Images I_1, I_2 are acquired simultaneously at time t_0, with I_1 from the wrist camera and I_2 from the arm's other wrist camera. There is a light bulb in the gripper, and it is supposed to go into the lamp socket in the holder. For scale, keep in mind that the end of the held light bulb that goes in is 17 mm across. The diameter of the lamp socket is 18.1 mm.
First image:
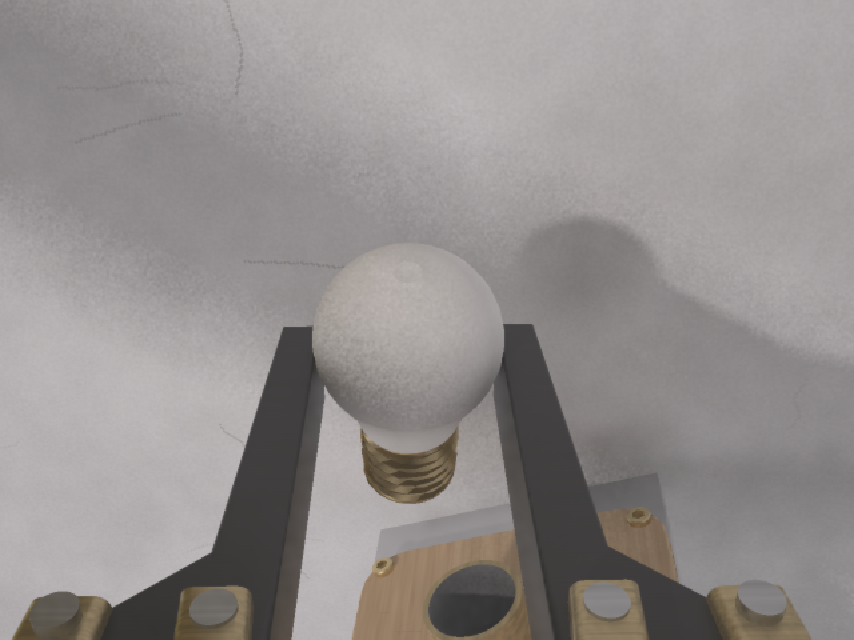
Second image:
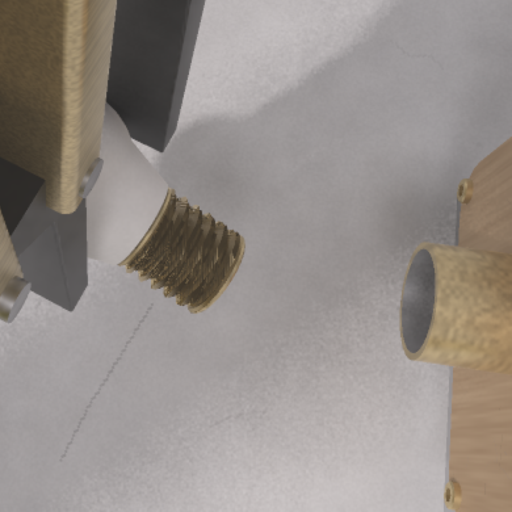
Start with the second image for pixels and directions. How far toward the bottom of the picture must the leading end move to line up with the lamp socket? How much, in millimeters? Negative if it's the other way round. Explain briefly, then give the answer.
Leading end at (218, 275), lamp socket at (417, 300)
Gap along the axis ≈ 34.4 mm
Pushed straight in, it lands at (416, 303)
Its miss has a component of 2.9 px toward the bottom of the picture
Scale that way ≈ 5.77 px/mm
Offset = 2.9 / 5.77 = 0.5 mm
So: -0.5
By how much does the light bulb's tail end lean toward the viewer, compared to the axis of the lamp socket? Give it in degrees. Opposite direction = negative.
15
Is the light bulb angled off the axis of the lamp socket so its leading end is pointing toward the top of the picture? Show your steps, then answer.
Leading end at (218, 275)
20 mm back along its center line: (125, 214)
If it were straight, that would be at (107, 259)
The difference has a component of 46.6 px toward the top of the picture
At about 5.66 px/mm, that's 46.6 / 5.66 = 8.2 mm
Its tail end leans asin(8.2 / 20) = 24° that way, so its leading end points toward the bottom of the picture
So: no
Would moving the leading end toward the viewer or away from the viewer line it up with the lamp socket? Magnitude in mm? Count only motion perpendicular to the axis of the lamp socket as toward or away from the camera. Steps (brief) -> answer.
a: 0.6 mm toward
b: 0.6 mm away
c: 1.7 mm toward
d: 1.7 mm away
The second image: leading end at (218, 275), lamp socket at (417, 300)
The first image: leading end at (409, 465), lamp socket at (471, 599)
Let g be the gap along the axis, d the offset away from the second image's camera, and s the offset downward in the second image
s ≈ 0.5 mm
In the second image it looks 33.2 mm out along the axis: 0.96 g + 0.28 d = 33.2
In the first image it looks -0.1 mm across the axis (right is positive): 0.54 d - 0.84 s = -0.1
Solving: g = 34.4 mm, d = 0.6 mm
So: a
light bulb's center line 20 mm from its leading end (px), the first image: (409, 399)
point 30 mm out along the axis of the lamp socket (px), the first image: (419, 485)
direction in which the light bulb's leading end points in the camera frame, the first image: [-0.01, 0.66, 0.75]
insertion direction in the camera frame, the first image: [0.34, 0.83, 0.45]
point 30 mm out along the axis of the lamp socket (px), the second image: (244, 276)
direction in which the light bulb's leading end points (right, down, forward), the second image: [0.83, 0.54, 0.13]
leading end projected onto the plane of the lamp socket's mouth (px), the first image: (470, 596)
